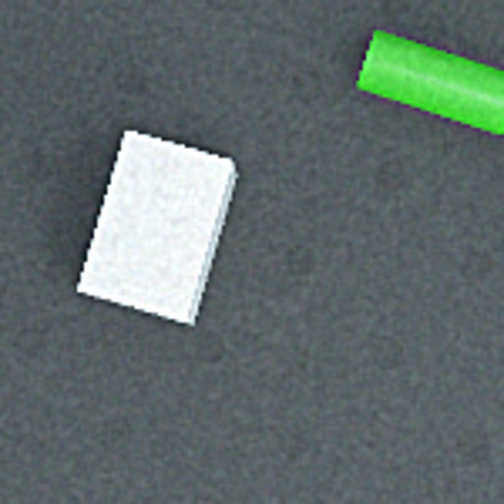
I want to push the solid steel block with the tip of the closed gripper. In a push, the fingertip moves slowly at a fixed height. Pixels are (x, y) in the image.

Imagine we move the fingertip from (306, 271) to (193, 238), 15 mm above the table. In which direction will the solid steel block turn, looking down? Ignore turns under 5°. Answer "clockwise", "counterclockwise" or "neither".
neither
